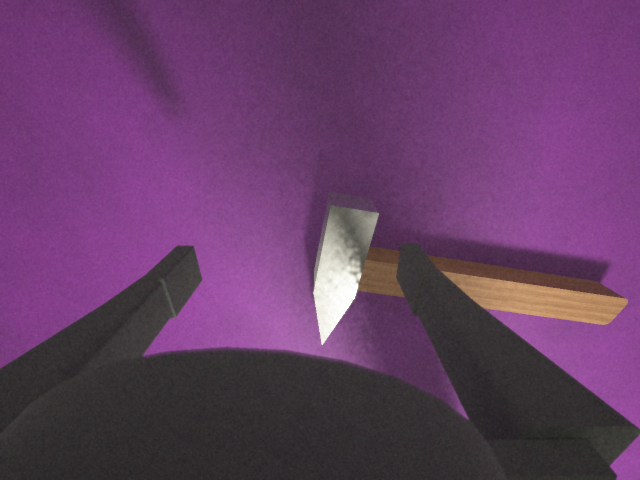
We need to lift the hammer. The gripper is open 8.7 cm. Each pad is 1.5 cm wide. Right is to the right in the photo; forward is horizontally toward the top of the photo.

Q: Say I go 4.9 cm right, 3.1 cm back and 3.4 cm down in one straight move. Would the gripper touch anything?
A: No
